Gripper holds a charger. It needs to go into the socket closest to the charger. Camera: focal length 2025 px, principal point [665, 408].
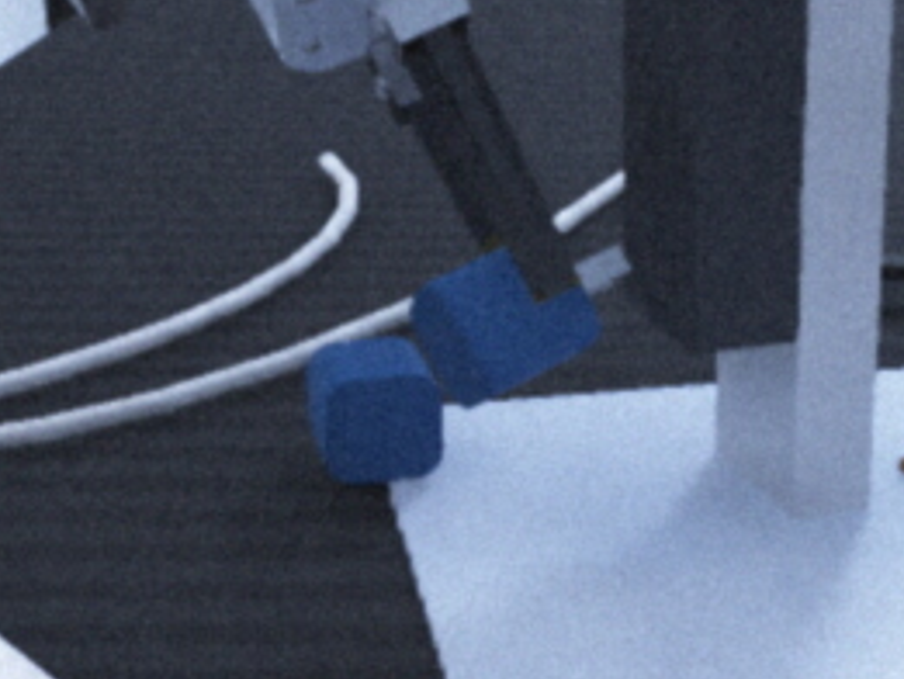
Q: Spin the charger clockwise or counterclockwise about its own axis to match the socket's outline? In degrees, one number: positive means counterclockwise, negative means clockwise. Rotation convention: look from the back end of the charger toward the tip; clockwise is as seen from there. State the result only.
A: -30

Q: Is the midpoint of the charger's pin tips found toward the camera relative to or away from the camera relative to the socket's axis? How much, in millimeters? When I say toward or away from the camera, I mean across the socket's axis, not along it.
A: Hard to tell from this view: probably between 3.0 mm toward and 7.0 mm away. I'd look again from closer, or from another side.

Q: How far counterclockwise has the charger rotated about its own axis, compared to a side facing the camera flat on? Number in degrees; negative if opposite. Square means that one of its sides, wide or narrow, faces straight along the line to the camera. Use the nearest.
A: +5

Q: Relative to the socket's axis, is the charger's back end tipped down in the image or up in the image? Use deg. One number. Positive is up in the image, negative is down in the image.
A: -19

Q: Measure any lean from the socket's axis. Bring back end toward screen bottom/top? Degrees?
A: Toward screen top, 19°

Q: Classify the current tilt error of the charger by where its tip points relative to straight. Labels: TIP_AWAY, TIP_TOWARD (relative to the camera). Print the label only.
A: TIP_AWAY

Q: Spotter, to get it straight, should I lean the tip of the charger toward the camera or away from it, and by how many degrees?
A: Toward the camera, 6°
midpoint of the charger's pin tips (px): [615, 264]
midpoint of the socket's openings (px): [663, 261]
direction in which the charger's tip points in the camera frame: [0.81, -0.44, 0.40]
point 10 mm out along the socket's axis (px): [622, 265]
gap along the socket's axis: 11.5 mm
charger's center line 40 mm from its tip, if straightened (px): [446, 282]
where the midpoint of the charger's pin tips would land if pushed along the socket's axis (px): [661, 259]
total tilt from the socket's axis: 19°
